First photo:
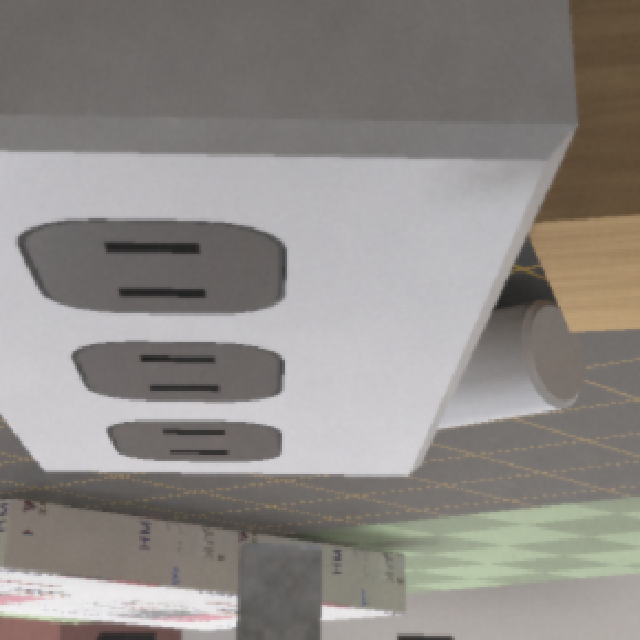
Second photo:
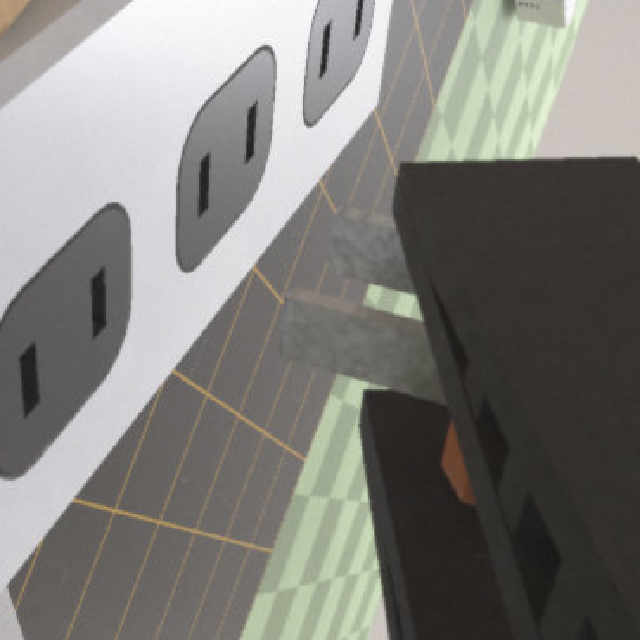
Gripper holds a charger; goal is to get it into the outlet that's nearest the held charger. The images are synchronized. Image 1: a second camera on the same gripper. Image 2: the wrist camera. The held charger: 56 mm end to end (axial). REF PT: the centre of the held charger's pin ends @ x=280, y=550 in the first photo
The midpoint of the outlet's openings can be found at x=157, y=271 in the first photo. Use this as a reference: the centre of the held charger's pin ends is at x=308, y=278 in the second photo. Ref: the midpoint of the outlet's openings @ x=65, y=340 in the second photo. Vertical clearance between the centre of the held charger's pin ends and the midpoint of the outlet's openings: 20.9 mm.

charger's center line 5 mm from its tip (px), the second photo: x=366, y=293
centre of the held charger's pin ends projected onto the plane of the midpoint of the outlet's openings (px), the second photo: x=93, y=214
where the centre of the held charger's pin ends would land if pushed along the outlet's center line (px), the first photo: x=285, y=293
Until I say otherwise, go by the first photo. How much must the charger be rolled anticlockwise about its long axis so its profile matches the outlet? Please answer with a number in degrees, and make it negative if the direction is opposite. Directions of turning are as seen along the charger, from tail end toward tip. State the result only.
0
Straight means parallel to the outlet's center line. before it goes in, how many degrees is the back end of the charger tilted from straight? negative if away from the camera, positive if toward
-3°
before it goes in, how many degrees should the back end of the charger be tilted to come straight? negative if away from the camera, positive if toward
+3°
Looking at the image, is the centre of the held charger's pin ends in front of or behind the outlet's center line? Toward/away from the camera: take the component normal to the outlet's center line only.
behind
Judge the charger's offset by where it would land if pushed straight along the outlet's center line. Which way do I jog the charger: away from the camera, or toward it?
toward
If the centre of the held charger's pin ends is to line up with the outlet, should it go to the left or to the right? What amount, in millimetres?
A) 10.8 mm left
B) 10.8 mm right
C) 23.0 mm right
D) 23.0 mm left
A
